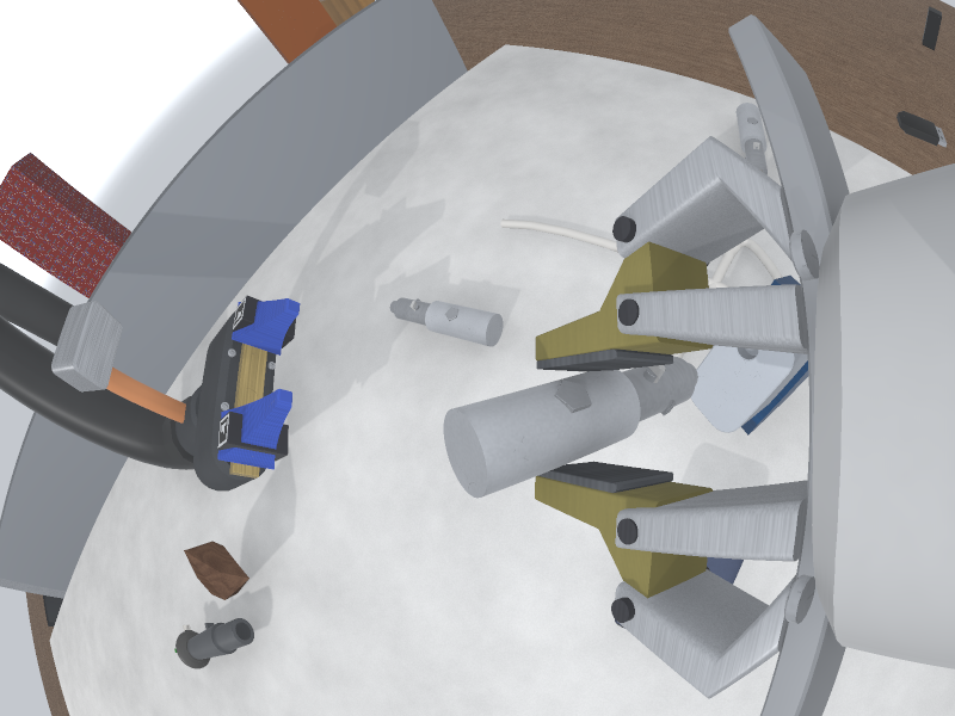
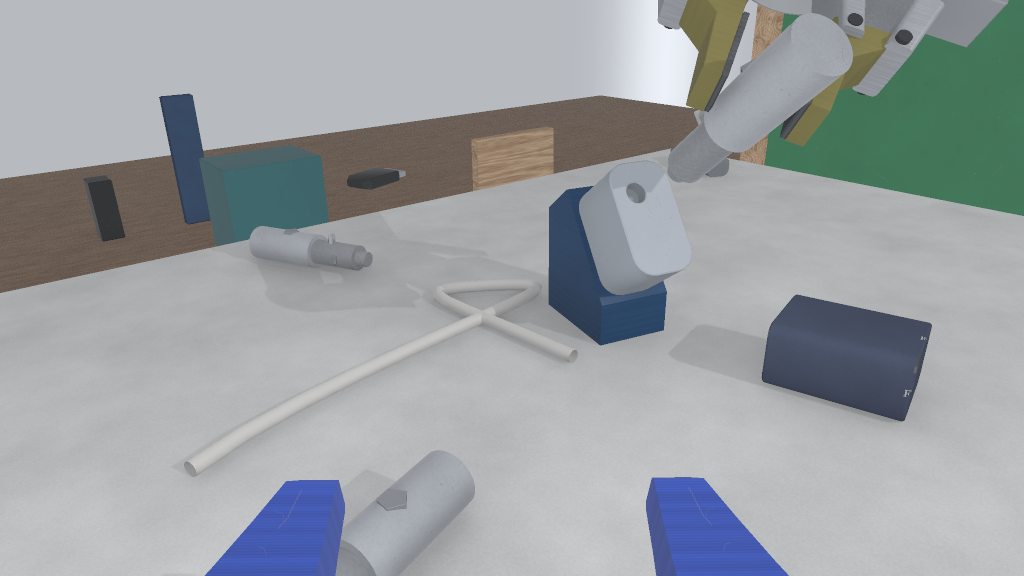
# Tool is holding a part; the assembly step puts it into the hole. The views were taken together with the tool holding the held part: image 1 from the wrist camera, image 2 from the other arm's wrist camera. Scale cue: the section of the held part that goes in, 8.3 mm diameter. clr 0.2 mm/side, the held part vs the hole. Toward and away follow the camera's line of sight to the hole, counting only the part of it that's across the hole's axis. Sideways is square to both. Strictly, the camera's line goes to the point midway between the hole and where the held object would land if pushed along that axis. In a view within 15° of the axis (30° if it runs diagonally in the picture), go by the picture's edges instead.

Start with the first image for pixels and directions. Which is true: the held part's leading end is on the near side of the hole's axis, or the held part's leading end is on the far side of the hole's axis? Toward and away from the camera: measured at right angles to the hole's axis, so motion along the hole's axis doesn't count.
far side
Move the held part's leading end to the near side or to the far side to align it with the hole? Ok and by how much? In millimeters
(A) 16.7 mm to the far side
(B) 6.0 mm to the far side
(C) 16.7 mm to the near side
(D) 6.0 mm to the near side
D
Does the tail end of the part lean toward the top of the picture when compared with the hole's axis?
yes
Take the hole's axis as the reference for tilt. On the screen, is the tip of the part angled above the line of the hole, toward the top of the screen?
No
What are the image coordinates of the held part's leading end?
(687, 375)
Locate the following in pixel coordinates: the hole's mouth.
(747, 347)
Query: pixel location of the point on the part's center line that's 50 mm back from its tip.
(564, 420)
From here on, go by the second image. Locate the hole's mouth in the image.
(636, 192)
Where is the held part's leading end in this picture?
(677, 172)
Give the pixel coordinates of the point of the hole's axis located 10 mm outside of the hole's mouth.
(649, 182)
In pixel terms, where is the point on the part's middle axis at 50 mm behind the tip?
(761, 98)
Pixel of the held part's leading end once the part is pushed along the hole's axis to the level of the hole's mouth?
(634, 205)
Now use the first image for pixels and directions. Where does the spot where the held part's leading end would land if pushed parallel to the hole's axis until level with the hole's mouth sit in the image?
(733, 352)
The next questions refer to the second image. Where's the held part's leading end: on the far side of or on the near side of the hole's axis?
near side
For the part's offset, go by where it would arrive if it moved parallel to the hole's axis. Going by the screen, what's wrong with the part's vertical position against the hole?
It's low
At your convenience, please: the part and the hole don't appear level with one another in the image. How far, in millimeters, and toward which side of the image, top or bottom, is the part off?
Toward the bottom, 3.6 mm
